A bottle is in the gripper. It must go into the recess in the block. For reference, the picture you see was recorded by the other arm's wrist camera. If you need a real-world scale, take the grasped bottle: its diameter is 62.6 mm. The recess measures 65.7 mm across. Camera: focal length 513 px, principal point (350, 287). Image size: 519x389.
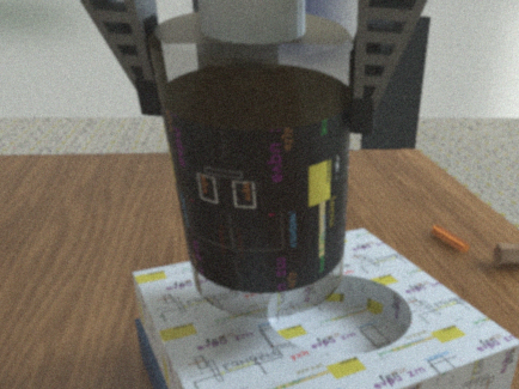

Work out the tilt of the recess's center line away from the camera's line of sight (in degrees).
57°

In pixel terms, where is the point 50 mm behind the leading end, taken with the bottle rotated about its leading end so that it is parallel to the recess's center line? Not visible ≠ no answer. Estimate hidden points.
(266, 154)

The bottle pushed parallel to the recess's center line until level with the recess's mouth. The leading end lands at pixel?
(270, 312)

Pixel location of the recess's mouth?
(340, 309)

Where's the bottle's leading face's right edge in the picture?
(338, 271)

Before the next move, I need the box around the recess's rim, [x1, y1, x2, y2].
[267, 274, 411, 354]

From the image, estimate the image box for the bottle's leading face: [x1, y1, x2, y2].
[198, 232, 337, 318]

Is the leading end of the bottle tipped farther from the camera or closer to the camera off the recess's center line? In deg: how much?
farther, 9°

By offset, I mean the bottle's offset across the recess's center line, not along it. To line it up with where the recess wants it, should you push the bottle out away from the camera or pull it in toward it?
Push out

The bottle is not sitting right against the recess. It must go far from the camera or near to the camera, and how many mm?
Far from the camera, by 2.8 mm.

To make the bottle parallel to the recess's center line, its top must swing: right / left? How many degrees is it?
right, 1°

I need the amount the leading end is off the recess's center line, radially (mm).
31.1 mm
